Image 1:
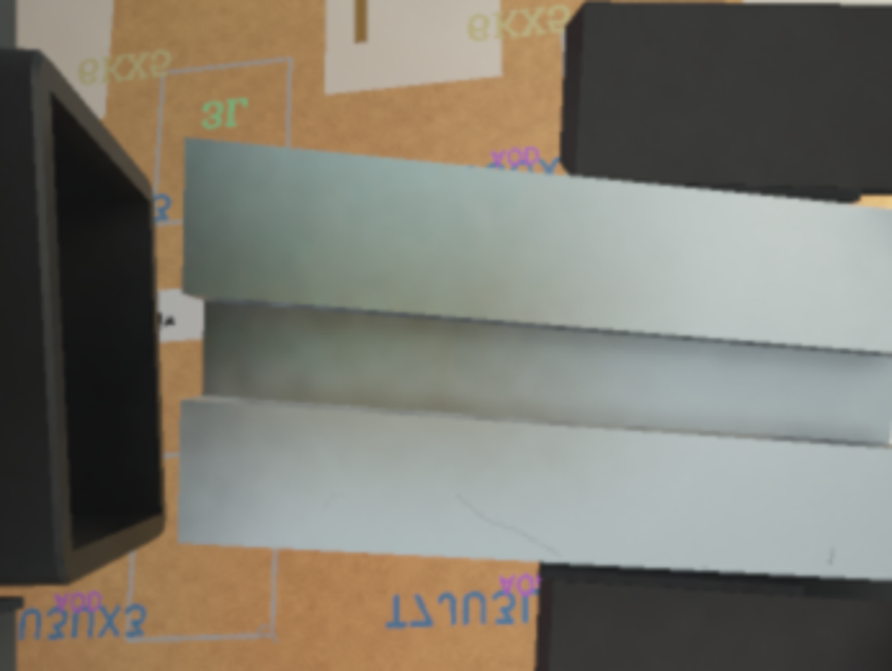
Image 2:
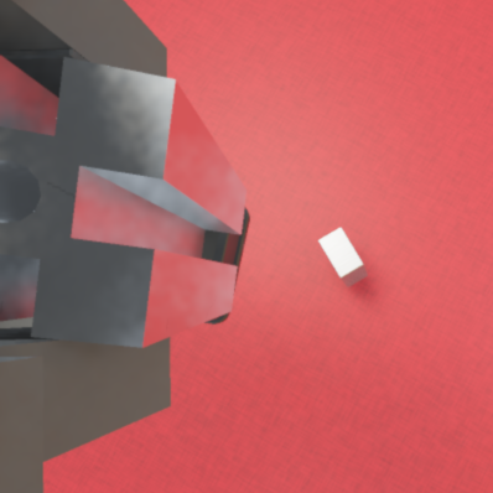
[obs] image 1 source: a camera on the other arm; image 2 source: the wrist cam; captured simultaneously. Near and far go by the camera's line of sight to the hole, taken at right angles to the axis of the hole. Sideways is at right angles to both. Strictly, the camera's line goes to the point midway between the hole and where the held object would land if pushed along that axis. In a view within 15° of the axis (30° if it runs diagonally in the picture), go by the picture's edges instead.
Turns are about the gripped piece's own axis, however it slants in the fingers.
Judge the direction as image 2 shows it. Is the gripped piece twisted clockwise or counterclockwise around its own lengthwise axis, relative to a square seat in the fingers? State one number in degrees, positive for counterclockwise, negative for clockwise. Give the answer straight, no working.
-8
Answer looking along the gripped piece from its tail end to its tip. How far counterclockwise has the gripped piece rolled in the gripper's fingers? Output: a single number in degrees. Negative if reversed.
-8
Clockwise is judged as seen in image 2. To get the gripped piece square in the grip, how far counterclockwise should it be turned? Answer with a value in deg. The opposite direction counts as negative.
+8
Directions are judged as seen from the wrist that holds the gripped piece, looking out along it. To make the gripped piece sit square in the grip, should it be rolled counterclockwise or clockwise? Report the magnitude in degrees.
Counterclockwise, 8°
